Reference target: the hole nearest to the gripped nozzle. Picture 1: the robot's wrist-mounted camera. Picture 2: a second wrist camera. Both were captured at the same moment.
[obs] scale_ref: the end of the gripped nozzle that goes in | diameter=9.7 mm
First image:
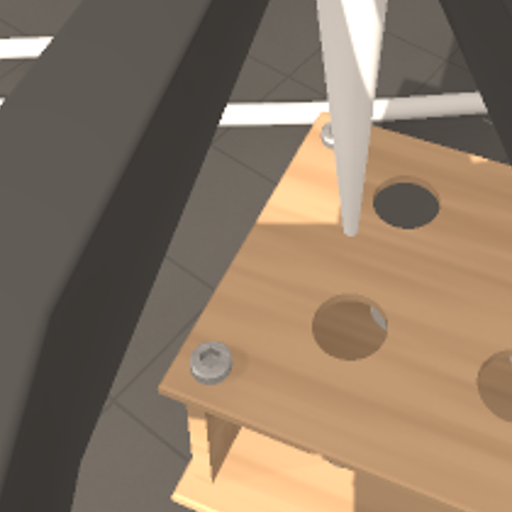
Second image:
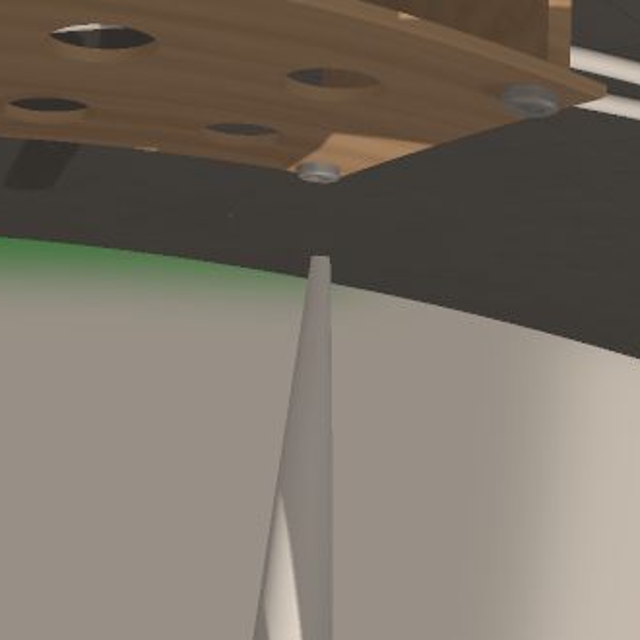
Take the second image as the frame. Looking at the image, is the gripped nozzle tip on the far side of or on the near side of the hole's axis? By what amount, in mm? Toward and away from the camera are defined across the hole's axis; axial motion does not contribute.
Far side, 0.5 mm
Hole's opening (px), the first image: x=350, y=326
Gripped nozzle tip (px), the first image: x=350, y=230
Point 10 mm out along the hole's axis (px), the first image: x=350, y=280
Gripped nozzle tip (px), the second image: x=320, y=257
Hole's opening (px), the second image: x=332, y=85
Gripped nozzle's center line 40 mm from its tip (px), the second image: x=293, y=623
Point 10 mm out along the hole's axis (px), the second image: x=327, y=171
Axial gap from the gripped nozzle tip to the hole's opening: 19.5 mm
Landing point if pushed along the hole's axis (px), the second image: x=332, y=87
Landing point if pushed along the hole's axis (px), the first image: x=350, y=322
